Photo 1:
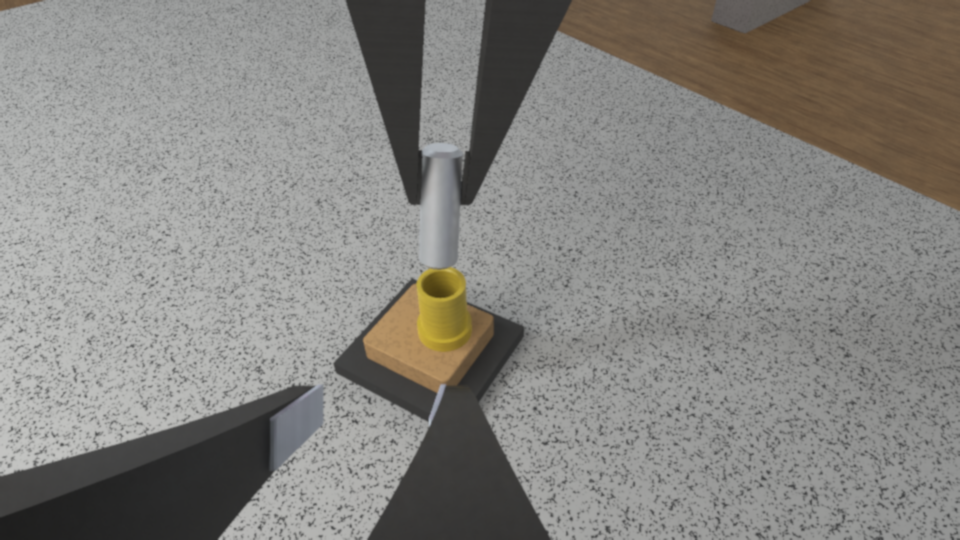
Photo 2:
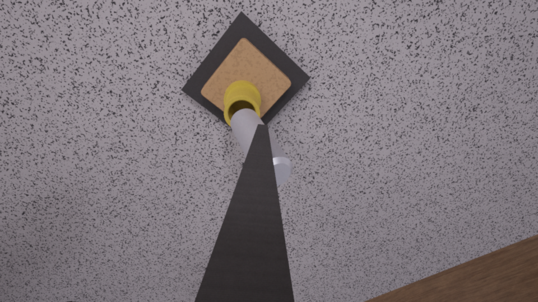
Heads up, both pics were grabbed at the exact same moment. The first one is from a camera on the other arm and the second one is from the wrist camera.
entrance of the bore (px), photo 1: (441, 283)
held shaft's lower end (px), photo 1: (438, 263)
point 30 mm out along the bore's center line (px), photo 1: (437, 233)
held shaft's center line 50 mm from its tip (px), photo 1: (442, 153)
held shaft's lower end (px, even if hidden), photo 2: (243, 120)
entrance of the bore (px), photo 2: (242, 114)
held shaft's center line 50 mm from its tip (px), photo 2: (275, 172)
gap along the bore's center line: 11.8 mm
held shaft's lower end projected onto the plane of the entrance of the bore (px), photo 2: (243, 113)
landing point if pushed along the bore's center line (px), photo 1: (439, 281)
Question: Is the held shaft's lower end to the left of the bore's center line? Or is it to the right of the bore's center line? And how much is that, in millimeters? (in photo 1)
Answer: left, 0.6 mm
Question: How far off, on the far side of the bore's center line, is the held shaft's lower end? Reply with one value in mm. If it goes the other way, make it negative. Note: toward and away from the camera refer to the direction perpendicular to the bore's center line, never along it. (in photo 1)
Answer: 1.0
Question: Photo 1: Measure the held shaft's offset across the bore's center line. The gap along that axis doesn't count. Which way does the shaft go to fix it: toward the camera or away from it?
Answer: Toward the camera, 1.0 mm.
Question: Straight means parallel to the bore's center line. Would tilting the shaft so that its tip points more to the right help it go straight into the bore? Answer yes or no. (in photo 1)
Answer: yes
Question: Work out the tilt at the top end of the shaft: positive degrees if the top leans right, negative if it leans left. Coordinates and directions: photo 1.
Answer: +6°
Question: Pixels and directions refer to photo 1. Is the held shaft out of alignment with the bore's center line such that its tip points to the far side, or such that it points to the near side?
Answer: near side
